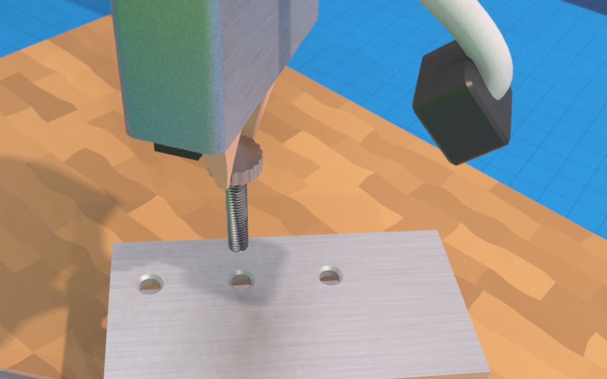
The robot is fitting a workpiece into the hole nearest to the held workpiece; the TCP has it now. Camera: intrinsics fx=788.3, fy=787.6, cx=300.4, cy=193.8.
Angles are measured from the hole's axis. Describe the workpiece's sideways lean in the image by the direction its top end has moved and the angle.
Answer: Left, 3°

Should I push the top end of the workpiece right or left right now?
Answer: Right

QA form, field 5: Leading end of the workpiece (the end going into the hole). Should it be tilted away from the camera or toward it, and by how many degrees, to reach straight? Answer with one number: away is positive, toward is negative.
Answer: -5°

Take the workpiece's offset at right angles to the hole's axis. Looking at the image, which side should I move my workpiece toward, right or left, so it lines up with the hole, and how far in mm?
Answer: Right, 2.0 mm
